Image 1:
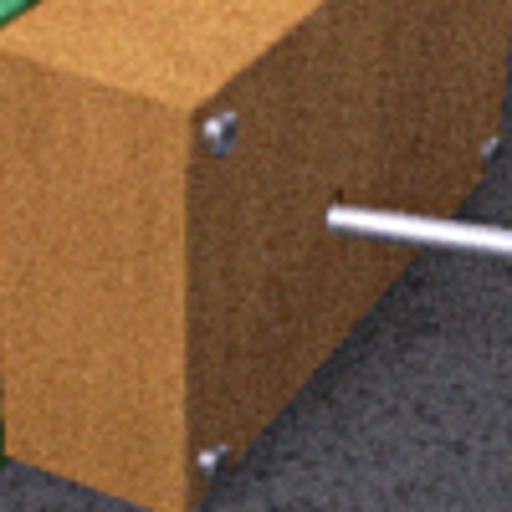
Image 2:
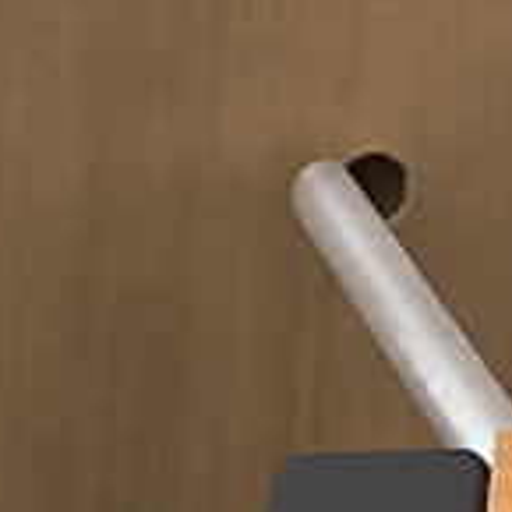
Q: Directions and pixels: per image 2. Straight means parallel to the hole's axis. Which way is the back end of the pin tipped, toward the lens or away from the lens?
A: Away from the lens
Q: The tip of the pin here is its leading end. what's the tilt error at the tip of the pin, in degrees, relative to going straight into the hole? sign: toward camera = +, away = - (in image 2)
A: +2°
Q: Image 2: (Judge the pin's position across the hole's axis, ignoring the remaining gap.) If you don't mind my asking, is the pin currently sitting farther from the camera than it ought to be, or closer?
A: closer
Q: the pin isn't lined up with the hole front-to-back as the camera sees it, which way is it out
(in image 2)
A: forward, toward the camera
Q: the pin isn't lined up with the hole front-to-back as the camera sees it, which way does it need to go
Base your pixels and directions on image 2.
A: back, away from the camera
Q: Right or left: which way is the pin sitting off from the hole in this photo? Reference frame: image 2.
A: left
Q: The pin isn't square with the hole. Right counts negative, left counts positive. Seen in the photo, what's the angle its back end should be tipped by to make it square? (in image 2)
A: 18°
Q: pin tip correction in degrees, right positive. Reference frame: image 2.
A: 18
